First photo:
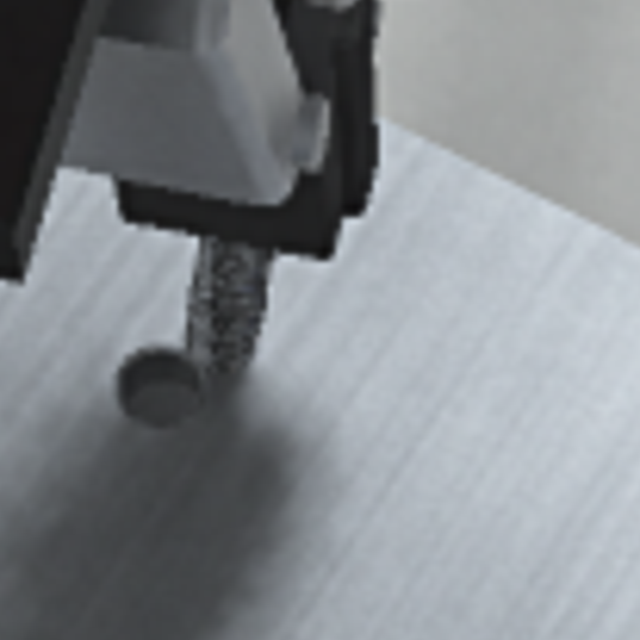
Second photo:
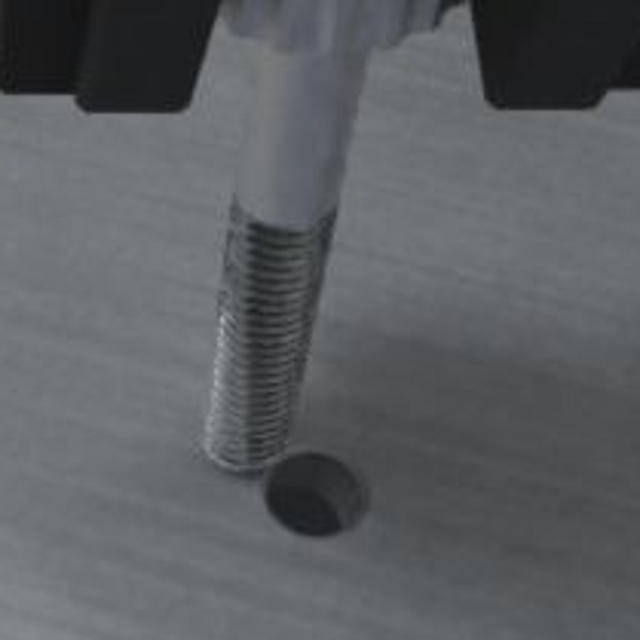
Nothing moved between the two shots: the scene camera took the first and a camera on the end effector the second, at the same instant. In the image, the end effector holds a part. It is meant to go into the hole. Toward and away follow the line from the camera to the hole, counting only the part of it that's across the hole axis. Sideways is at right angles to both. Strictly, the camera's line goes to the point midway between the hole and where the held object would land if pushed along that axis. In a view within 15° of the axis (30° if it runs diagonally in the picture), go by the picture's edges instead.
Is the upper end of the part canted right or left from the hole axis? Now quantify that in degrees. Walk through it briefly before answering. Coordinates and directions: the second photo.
Leading end at [244, 437]
30 mm back along its center line: [304, 92]
If it were straight, that would be at [378, 145]
The difference has a component of 91.0 px left
At about 19.24 px/mm, that's 91.0 / 19.24 = 4.7 mm
Its upper end leans asin(4.7 / 30) = 9° that way, so its leading end points right
=> Left, 9°
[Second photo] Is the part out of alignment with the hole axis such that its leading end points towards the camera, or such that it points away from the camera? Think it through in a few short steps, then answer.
If it were straight, the part would be seen about 33° from end-on
It's seen about 37° from end-on
Its upper end leans 37 - 33 = 4° away from the camera, so its leading end points towards the camera
=> Towards
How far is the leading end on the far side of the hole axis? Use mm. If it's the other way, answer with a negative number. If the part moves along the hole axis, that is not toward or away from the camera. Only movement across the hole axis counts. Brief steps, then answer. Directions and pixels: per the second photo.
The second photo: leading end at [244, 437], hole at [315, 490]
The first photo: leading end at [220, 340], hole at [160, 385]
Let g be the gap along the axis, d the offset away from the second photo's camera, and s the offset to the right in the second photo
s ≈ -5.8 mm
In the second photo it looks 1.1 mm out along the axis: 0.53 g + 0.85 d + 0.04 s = 1.1
In the first photo it looks 2.9 mm out along the axis: 0.47 g - 0.67 d - 0.58 s = 2.9
Solving: g = 0.7 mm, d = 1.2 mm
=> 1.2
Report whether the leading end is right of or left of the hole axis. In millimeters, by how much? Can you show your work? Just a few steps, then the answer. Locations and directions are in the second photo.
Leading end at [244, 437], hole at [315, 490]
Gap along the axis ≈ 0.6 mm
Pushed straight in, it lands at [242, 441]
Its miss has a component of 87.7 px left
Scale that way ≈ 15.12 px/mm
Offset = 87.7 / 15.12 = 5.8 mm
=> Left, 5.8 mm
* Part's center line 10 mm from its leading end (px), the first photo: [233, 269]
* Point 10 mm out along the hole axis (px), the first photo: [152, 323]
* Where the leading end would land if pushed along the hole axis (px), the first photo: [221, 343]
